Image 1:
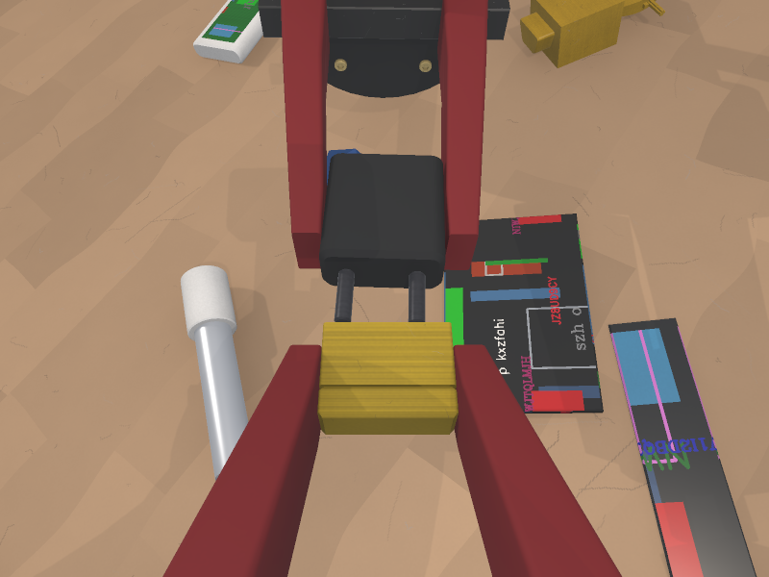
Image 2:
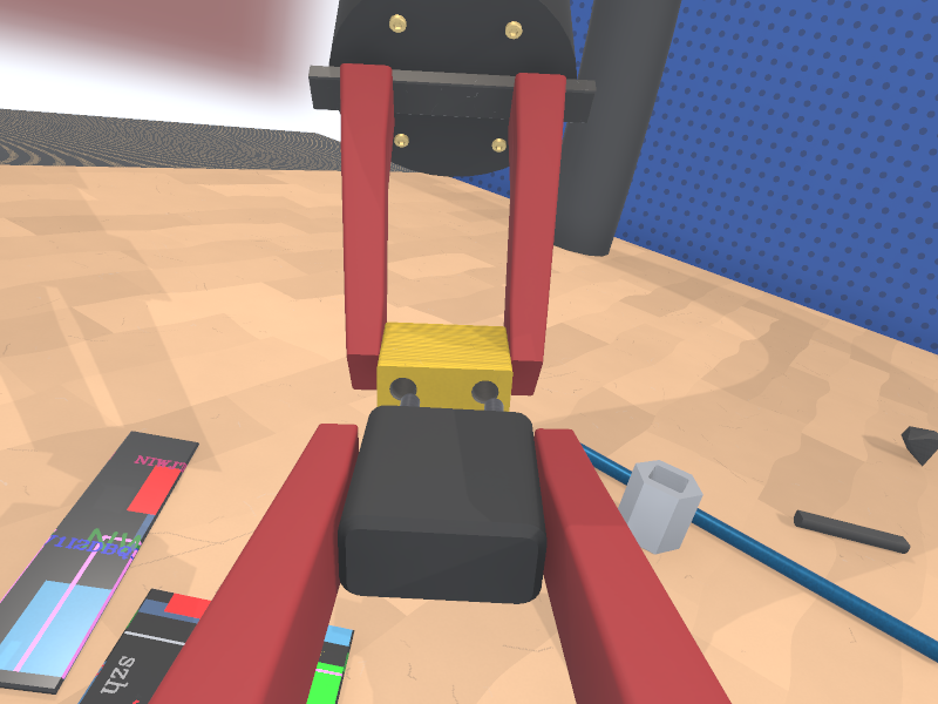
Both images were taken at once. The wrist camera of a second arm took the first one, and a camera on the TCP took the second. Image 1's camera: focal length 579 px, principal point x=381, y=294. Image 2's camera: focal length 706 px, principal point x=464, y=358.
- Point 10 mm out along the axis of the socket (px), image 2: x=443, y=414
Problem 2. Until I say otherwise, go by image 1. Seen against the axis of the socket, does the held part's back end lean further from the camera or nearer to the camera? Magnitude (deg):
2 deg nearer
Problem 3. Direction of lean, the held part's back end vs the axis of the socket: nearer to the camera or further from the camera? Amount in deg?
2 deg nearer
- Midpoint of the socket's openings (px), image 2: x=444, y=390
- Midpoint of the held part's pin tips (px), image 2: x=452, y=403
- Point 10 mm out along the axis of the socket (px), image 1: x=386, y=301
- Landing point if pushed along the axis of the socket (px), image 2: x=452, y=394
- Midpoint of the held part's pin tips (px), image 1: x=379, y=323
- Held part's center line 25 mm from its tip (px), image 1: x=383, y=245
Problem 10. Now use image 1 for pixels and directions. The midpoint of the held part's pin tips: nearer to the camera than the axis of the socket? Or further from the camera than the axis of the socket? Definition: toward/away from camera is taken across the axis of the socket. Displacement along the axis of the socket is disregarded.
Further
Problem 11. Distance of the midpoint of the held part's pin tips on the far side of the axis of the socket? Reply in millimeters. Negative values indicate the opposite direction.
+0.8
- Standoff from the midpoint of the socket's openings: 3.8 mm
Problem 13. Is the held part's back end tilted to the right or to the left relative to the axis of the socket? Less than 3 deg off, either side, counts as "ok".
ok
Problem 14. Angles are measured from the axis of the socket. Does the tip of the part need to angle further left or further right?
Further right
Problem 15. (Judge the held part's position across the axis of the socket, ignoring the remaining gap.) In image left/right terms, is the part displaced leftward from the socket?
Yes
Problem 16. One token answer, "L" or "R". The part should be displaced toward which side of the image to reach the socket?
R
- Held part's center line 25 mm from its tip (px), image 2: x=447, y=466
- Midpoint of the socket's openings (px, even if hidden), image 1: x=387, y=335
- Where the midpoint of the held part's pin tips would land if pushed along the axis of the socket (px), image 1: x=379, y=336
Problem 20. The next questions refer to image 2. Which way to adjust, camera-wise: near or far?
Near.
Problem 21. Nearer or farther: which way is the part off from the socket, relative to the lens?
Farther
